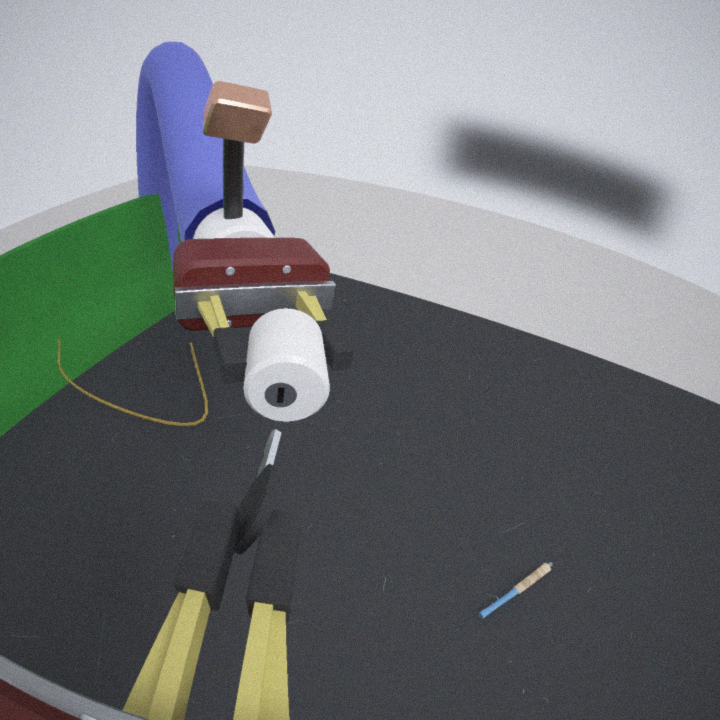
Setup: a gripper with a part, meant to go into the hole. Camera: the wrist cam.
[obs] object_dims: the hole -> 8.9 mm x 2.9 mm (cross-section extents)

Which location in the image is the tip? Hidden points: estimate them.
(274, 432)
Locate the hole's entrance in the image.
(280, 395)
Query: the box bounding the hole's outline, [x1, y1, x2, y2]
[276, 387, 284, 403]
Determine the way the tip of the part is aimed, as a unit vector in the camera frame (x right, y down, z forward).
[0.01, -0.48, 0.87]
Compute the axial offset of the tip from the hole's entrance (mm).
29
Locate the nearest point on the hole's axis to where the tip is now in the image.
(281, 444)
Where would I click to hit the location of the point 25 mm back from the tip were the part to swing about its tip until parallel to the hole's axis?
(275, 487)
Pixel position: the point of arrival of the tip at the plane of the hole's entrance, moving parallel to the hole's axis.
(274, 383)
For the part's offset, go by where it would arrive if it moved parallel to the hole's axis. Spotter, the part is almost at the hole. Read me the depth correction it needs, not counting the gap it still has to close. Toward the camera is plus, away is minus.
-7 mm
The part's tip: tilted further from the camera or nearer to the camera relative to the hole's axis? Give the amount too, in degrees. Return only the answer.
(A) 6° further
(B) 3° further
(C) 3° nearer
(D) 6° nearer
A
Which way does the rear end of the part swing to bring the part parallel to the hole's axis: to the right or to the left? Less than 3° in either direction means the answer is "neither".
Right
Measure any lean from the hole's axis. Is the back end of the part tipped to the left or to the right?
left
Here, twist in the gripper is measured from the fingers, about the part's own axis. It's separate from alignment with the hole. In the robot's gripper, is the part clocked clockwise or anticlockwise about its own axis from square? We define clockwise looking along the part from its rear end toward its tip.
Clockwise
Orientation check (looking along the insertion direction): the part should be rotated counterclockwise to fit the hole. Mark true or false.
True
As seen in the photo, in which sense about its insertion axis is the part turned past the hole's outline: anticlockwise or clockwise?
clockwise
